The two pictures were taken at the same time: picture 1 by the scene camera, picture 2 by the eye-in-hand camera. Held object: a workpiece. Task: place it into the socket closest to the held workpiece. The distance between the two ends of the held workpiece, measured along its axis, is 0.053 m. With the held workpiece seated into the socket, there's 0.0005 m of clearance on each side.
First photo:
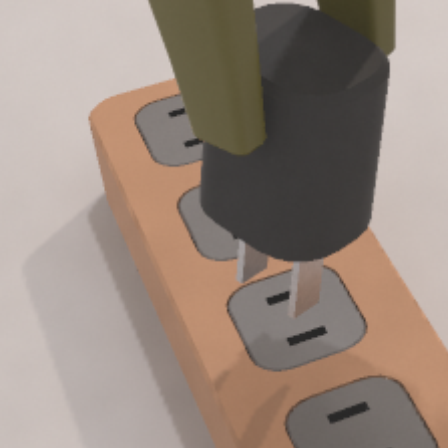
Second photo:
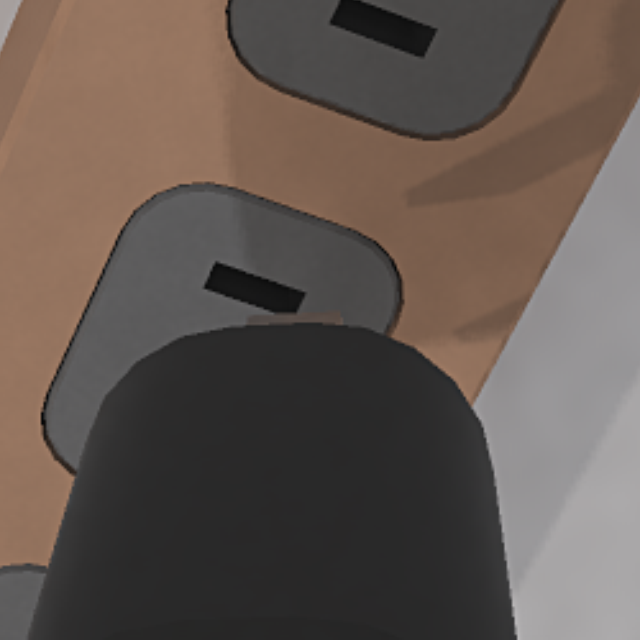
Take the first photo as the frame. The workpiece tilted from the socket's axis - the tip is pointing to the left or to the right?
Left
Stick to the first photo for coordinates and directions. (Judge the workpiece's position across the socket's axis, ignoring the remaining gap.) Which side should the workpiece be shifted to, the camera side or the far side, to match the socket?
The far side, 5.1 mm.
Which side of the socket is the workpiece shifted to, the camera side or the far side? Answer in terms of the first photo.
The camera side, 5.1 mm.
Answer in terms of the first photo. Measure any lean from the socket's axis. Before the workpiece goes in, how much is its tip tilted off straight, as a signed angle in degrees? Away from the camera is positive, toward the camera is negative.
+4°
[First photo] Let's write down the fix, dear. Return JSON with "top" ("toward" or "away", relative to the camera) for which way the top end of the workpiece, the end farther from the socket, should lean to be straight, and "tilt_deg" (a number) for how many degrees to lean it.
{"top": "away", "tilt_deg": 4}
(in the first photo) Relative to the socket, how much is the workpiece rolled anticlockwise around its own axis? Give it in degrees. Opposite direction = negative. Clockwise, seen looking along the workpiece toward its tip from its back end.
28
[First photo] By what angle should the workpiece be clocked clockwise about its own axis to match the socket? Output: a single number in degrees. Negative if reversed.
28
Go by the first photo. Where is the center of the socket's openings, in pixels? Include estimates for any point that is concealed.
(296, 315)
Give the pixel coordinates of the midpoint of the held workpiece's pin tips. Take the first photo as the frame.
(277, 292)
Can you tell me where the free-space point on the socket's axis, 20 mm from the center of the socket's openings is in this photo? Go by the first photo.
(281, 230)
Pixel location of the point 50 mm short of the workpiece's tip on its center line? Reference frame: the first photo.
(299, 64)
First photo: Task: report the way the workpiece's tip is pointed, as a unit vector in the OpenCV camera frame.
[-0.17, 0.83, 0.52]
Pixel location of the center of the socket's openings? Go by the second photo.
(220, 360)
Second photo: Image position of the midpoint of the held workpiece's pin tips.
(302, 409)
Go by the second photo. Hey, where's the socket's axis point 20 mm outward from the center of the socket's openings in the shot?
(238, 535)
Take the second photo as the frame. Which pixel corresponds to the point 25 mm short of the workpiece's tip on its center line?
(289, 600)
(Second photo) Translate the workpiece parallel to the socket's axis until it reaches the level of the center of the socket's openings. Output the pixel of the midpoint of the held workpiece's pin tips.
(289, 327)
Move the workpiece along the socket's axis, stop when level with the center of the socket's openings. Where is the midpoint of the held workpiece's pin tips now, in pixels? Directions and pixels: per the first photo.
(284, 336)
